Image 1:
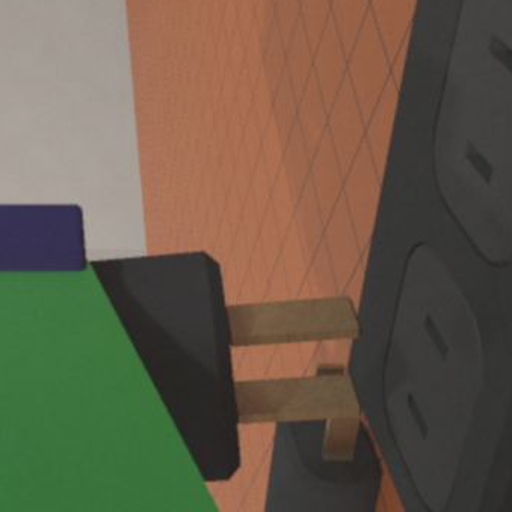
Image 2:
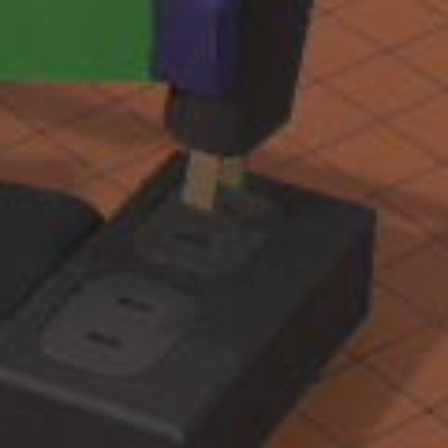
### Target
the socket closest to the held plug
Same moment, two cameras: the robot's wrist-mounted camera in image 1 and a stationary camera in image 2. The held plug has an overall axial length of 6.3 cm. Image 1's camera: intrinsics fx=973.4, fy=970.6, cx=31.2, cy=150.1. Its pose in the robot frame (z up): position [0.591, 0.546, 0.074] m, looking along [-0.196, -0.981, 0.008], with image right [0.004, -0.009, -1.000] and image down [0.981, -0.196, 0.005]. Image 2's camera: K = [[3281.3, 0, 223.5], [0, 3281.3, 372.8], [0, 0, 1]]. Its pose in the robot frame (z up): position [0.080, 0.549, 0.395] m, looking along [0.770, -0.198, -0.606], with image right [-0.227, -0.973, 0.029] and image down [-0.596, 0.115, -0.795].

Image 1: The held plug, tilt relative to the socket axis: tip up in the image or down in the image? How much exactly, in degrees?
Up, 4 degrees
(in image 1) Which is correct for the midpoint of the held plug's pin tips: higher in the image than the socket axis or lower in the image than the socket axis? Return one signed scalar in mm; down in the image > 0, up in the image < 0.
-2.5
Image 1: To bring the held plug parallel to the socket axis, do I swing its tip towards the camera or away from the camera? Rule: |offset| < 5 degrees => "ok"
Away
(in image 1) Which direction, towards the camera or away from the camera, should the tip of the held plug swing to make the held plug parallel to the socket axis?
Away
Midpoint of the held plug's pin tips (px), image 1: (356, 356)
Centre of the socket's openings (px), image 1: (426, 376)
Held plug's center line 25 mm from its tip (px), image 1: (156, 370)
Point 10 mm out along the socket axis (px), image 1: (345, 377)
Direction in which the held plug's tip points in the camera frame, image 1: [0.98, -0.11, -0.15]
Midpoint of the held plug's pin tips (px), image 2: (212, 195)
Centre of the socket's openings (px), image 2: (208, 224)
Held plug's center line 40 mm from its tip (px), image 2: (247, 10)
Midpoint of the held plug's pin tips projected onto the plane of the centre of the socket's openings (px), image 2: (211, 231)
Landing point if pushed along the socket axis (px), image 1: (424, 356)
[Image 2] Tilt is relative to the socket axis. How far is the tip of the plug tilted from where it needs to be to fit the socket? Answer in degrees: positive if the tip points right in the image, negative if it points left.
-8°
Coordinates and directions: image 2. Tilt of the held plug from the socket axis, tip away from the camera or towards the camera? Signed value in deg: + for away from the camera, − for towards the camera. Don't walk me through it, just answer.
-6
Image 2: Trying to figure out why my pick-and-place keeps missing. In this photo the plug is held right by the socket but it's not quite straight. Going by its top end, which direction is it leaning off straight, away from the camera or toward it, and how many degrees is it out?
Away from the camera, 6°
